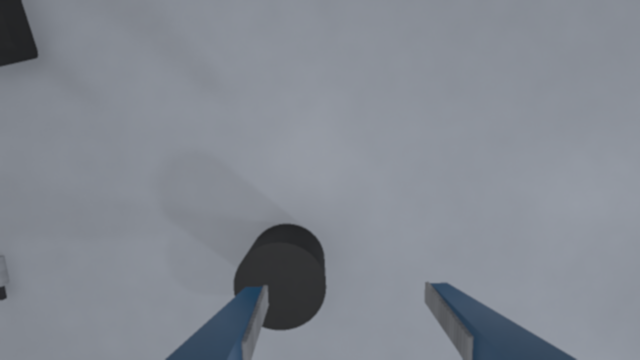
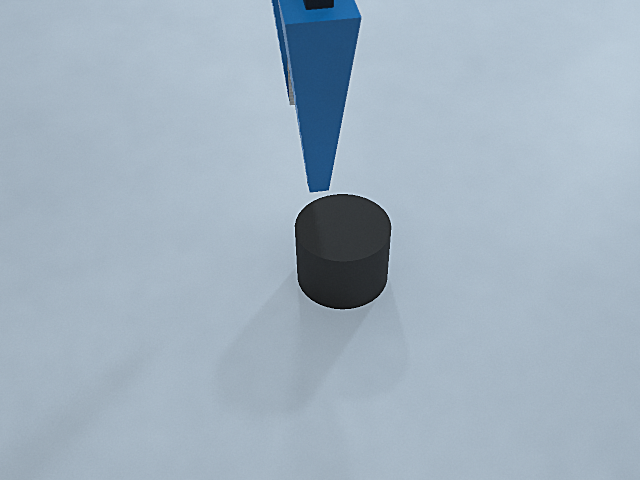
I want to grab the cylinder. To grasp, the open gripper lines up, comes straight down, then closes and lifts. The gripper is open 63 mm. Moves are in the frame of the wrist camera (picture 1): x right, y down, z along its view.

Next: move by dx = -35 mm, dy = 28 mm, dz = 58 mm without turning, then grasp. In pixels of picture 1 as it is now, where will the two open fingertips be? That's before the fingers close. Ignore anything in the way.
(227, 303) and (331, 300)

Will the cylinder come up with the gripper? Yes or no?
No
